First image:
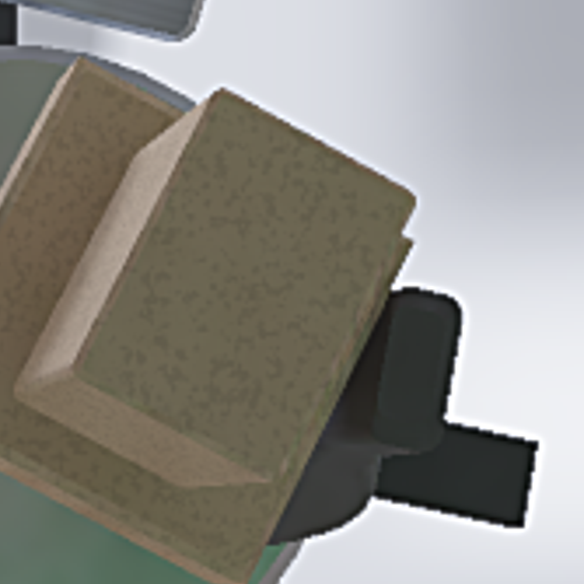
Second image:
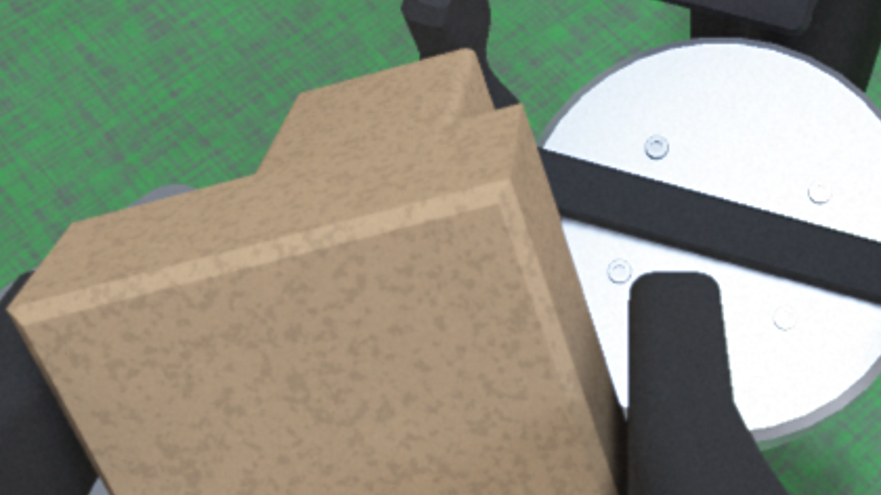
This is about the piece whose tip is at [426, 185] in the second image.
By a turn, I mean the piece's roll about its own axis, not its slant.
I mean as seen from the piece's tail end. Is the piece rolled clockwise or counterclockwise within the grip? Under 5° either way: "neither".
Counterclockwise
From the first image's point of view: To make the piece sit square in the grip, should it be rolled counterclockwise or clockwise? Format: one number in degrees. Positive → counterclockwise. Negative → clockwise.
15.5
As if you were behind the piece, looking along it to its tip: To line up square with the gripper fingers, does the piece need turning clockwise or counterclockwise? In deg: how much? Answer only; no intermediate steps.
15.5° clockwise
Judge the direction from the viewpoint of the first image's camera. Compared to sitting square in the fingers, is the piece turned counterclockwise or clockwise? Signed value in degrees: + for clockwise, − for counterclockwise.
15.5
